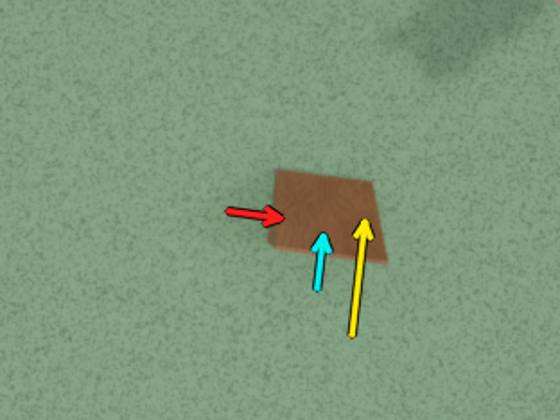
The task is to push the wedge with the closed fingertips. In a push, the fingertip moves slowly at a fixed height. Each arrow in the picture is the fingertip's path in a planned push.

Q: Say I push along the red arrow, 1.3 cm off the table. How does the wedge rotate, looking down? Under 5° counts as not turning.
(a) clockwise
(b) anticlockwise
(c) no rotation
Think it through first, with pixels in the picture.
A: The push goes from (228, 211) to (280, 218).
In the picture, it goes mostly right.
The center of mass is at (323, 223).
The push's line passes through the center of mass.
Pushing right, through the center of mass, slides it with almost no turn.
Answer: c
